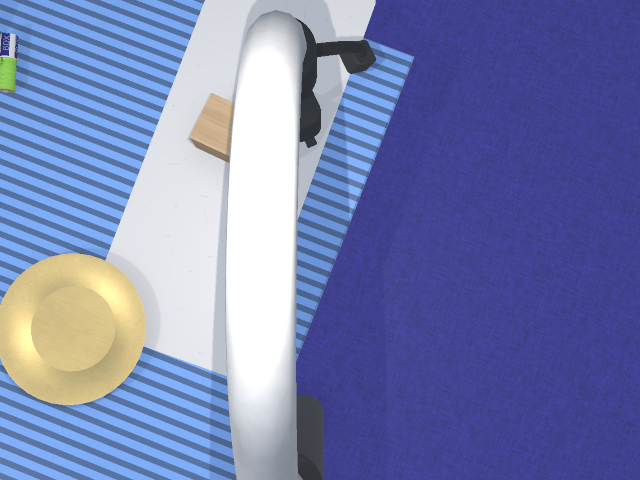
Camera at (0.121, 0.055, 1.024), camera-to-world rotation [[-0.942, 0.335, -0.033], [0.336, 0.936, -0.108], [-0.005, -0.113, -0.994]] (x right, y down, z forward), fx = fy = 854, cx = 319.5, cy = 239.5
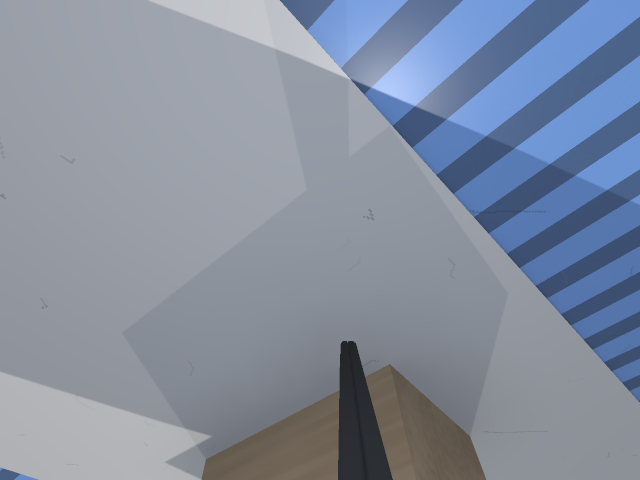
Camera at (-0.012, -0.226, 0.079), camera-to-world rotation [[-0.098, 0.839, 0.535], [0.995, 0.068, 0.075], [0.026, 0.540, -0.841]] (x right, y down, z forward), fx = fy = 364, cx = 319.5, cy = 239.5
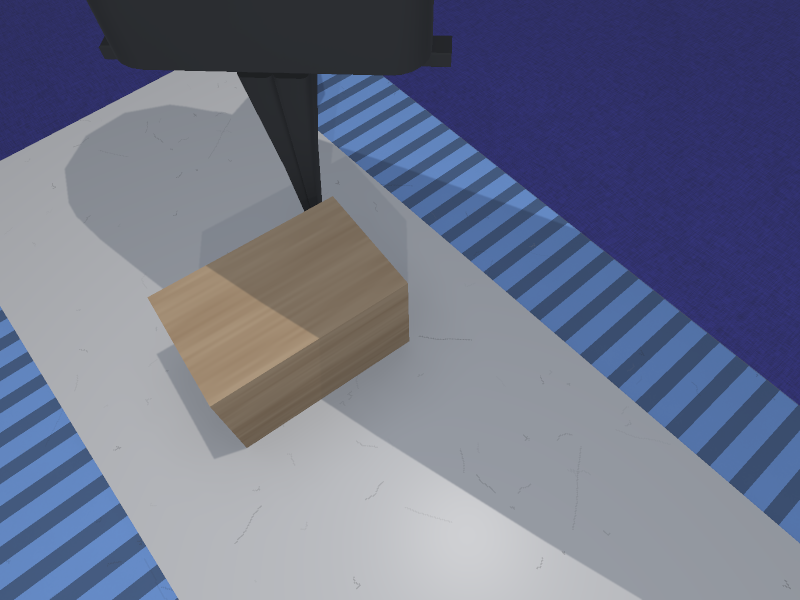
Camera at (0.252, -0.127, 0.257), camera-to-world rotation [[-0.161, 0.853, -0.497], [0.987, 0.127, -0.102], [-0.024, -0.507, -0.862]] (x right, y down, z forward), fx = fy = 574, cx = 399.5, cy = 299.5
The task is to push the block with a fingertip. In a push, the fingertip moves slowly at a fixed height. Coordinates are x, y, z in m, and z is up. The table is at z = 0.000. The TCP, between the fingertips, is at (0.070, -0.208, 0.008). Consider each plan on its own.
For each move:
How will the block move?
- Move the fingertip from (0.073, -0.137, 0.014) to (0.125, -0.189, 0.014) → It slides along with almost no turn.
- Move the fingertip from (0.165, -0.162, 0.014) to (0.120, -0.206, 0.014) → It slides, and turns counterclockwise by about 40° (seen from above).
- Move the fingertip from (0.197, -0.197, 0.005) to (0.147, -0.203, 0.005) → It slides, and turns clockwise by about 20° (seen from above).
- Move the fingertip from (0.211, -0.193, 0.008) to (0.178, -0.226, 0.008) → It slides, and turns clockwise by about 20° (seen from above).
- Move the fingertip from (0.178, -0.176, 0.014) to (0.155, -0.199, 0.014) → It slides, and turns clockwise by about 10° (seen from above).
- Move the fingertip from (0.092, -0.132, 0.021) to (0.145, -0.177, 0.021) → It slides, and turns clockwise by about 25° (seen from above).
